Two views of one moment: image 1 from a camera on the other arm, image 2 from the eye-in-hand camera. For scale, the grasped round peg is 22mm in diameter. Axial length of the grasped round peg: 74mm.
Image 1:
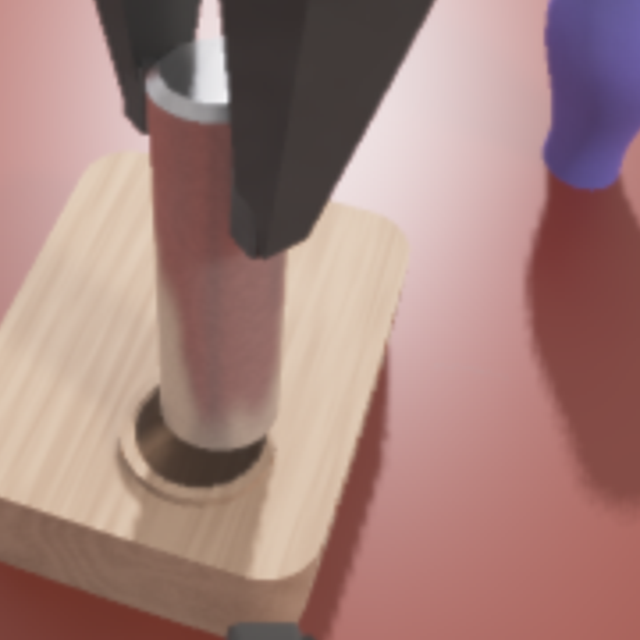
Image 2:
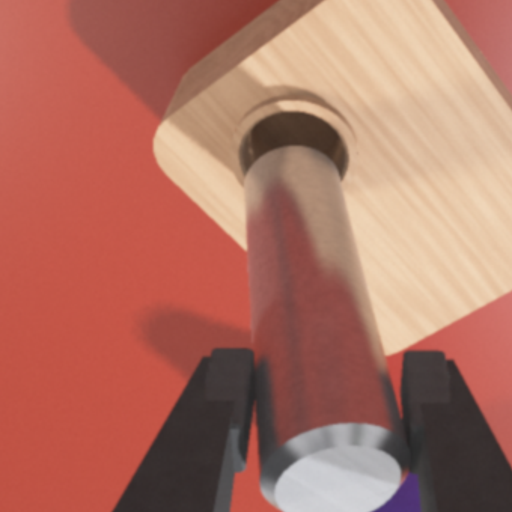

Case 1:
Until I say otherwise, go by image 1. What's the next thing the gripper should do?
Swing the grasped round peg's back end 3 degrees right and 8 degrees closer to the camera, pivoting on its tip. Shift the grasped round peg 4 mm left and 2 mm closer to the camera. Then guide it straight in.
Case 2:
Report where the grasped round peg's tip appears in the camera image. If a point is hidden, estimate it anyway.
(220, 411)
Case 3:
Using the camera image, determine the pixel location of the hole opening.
(199, 429)
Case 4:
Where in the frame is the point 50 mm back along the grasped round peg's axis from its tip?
(221, 199)
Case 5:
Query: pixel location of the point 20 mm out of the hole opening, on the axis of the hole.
(203, 368)
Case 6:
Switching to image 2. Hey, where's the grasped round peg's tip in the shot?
(291, 181)
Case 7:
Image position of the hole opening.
(294, 158)
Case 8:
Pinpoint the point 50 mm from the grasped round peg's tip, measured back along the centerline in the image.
(317, 350)
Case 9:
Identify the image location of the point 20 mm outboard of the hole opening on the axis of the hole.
(288, 207)
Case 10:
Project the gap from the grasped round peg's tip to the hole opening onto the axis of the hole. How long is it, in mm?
3 mm
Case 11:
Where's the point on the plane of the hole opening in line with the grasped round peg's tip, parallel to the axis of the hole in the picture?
(292, 173)
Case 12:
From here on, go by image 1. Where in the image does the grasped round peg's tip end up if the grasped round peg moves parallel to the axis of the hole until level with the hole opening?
(219, 421)
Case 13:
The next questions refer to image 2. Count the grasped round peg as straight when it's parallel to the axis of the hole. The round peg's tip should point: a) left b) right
b
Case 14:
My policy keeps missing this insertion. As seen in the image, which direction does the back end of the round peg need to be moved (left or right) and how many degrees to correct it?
Left, 9 degrees
